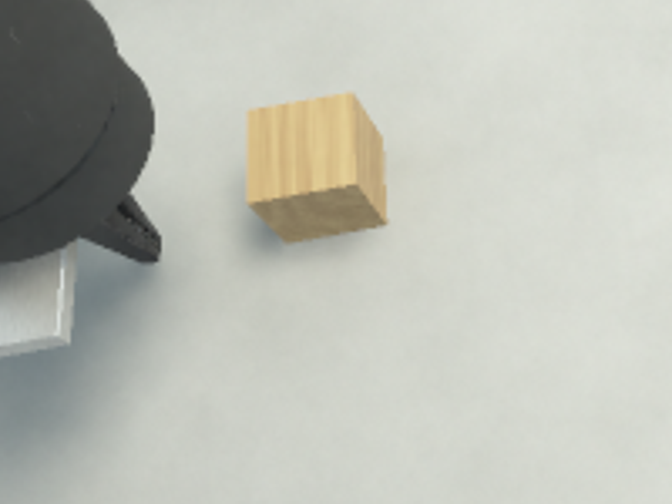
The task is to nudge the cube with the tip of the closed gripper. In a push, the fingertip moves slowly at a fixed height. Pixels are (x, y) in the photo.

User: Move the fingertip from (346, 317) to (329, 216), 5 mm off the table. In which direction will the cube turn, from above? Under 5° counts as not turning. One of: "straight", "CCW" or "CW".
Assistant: straight
